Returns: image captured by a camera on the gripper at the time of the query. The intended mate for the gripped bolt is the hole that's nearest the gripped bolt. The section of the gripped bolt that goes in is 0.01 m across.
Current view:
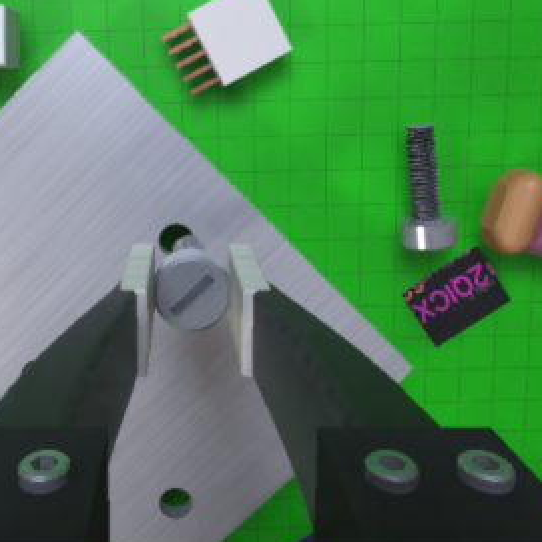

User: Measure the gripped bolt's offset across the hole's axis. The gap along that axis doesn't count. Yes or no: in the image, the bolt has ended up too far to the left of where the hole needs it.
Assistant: No
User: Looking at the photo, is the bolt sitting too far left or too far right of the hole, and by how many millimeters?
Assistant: Too far right, 4.0 mm
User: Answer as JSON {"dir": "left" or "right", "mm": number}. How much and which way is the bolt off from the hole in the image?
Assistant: {"dir": "right", "mm": 4.0}
